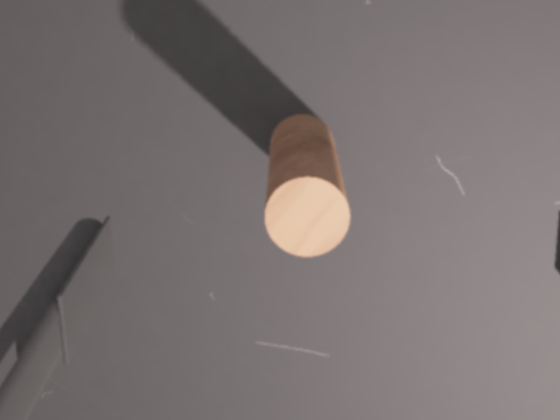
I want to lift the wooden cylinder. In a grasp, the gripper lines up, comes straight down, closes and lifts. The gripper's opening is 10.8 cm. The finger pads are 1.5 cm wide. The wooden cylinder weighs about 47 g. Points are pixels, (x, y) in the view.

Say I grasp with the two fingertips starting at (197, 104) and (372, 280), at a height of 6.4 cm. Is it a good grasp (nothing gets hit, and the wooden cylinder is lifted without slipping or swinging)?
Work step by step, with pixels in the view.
Way in: clear.
The fingers overlap it by 3.2 cm from their tips.
Width at the pads: 3.2 cm
Once gripped, the pads press on it head-on.
Weight: about 47 g
Center of mass: (304, 176), 0.8 cm horizontally from the middle of where it's gripped
The pads can hold that.
Answer: Yes.
